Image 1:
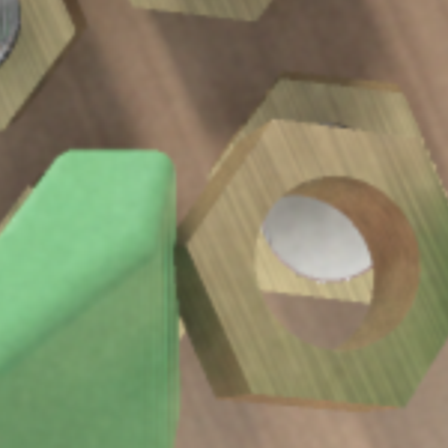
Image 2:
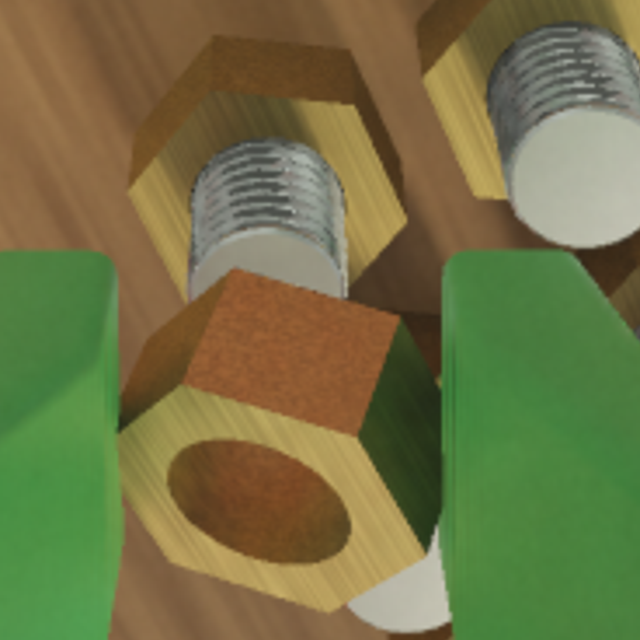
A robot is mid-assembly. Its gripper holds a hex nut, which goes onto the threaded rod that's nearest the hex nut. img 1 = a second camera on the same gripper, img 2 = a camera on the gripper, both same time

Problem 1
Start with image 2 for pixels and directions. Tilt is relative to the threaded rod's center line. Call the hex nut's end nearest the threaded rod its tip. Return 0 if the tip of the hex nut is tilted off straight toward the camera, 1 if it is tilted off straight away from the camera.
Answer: 0

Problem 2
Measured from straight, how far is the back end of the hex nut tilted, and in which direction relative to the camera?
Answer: 16°, away from the camera

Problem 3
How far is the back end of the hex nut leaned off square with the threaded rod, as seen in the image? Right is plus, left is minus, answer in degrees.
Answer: -18°

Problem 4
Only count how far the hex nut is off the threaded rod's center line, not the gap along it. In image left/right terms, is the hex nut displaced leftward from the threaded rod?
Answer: No

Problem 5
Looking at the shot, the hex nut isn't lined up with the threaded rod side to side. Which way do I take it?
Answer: Left

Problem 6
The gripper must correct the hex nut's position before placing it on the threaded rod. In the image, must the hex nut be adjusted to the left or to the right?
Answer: To the left

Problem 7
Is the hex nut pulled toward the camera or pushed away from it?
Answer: pulled
